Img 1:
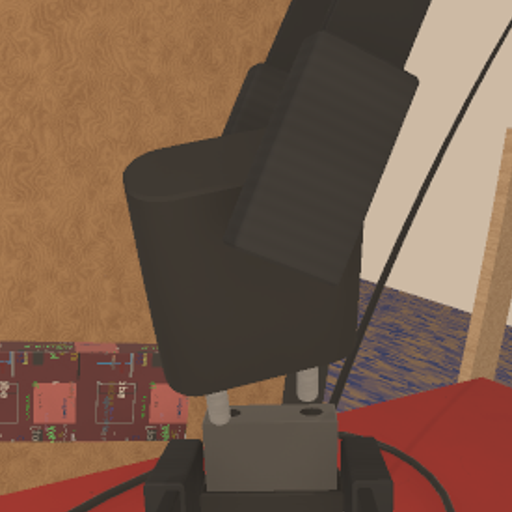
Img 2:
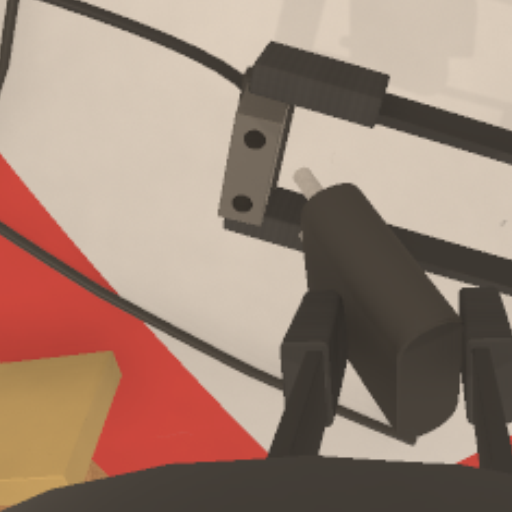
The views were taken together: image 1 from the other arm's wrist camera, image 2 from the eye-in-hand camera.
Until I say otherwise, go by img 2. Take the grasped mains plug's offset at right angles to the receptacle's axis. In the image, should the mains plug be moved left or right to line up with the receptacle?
Left
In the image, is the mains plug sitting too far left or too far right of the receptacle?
Right
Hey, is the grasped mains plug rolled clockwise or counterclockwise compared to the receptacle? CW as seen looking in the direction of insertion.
Counterclockwise
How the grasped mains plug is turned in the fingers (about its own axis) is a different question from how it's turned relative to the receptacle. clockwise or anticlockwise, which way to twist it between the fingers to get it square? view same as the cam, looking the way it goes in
anticlockwise
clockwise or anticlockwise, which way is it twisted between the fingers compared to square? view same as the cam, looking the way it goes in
clockwise
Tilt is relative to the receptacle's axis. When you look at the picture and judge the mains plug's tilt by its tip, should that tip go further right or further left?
The tip should go further right.
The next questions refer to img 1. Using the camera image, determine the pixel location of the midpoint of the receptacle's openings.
(270, 412)
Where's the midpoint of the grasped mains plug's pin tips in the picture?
(264, 406)
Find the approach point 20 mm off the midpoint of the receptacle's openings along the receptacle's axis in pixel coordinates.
(268, 327)
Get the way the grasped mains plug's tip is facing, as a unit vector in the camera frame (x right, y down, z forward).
[0.00, 0.63, 0.77]
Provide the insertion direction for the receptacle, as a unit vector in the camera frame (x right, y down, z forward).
[0.01, 0.94, 0.33]
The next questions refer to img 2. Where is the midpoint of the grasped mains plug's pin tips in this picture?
(303, 203)
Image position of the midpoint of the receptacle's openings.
(248, 172)
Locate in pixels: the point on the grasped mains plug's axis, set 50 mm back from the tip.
(406, 351)
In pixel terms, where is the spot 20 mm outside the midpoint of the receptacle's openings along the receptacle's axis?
(233, 219)
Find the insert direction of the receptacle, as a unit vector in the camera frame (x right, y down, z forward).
[-0.04, -0.58, 0.81]
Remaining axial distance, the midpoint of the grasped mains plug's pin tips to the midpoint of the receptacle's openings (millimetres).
6.8 mm
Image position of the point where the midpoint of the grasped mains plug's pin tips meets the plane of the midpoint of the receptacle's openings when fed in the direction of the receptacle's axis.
(306, 188)
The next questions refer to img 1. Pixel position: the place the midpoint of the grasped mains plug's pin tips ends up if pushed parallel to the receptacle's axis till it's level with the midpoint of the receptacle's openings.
(265, 437)
